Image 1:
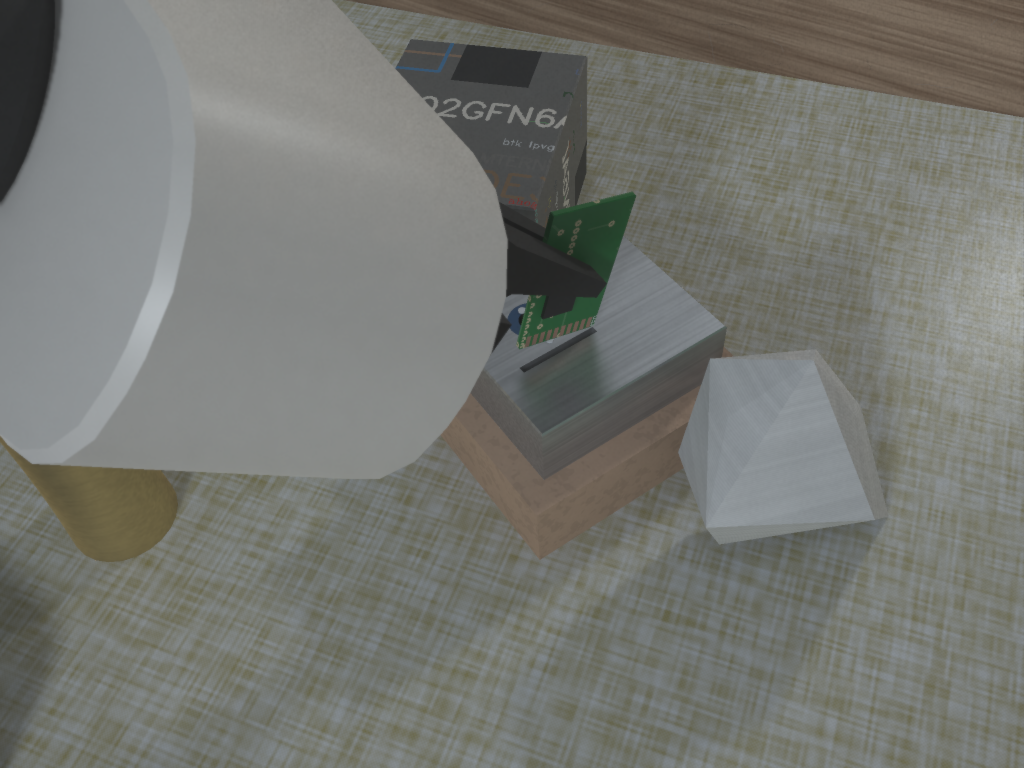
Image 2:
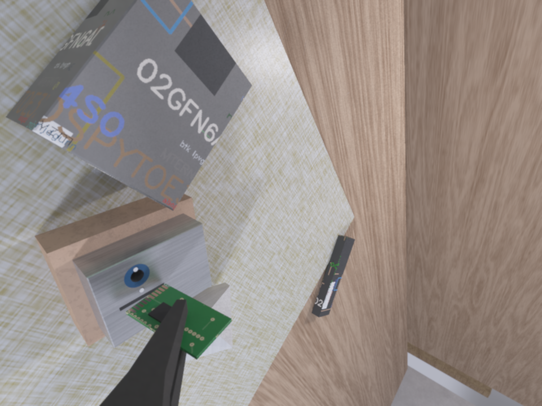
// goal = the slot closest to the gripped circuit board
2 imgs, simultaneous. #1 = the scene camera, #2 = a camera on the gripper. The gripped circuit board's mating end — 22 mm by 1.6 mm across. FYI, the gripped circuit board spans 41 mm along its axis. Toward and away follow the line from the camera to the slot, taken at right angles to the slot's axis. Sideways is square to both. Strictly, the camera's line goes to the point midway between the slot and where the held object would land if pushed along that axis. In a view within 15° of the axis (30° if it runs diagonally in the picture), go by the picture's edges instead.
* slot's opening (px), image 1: (558, 349)
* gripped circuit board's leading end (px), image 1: (555, 335)
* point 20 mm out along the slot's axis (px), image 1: (557, 293)
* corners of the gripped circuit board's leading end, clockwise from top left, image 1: (515, 345), (589, 322), (593, 326), (519, 350)
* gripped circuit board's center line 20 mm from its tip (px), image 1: (572, 275)
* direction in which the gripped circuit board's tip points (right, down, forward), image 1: [-0.17, 0.66, 0.73]
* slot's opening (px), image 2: (143, 296)
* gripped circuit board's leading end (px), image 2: (146, 297)
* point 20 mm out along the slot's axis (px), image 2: (164, 317)
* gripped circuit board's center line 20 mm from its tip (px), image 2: (177, 315)
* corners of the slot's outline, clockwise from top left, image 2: (119, 308), (164, 282), (165, 285), (120, 311)
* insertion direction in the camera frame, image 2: [-0.73, -0.27, 0.62]
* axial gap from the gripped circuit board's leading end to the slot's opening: 4 mm
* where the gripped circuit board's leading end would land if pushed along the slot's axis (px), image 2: (142, 293)
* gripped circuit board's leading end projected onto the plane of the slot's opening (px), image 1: (555, 345)
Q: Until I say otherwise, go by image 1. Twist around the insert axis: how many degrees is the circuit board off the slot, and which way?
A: 3°, clockwise
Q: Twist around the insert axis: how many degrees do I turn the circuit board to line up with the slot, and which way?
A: 3°, counterclockwise
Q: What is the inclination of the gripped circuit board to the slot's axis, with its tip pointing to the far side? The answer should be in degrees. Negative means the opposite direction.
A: -3
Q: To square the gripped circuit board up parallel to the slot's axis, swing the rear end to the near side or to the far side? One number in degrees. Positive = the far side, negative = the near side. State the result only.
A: -3
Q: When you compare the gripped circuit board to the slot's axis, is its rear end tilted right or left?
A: right
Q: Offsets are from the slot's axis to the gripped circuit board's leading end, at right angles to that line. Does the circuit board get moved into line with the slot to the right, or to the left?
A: right
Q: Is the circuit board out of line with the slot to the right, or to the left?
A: left
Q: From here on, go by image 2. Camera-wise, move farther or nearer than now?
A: Farther
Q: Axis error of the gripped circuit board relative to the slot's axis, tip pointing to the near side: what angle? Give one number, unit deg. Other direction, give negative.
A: 9
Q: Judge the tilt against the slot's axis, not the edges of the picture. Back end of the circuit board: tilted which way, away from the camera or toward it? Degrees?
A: Away from the camera, 9°
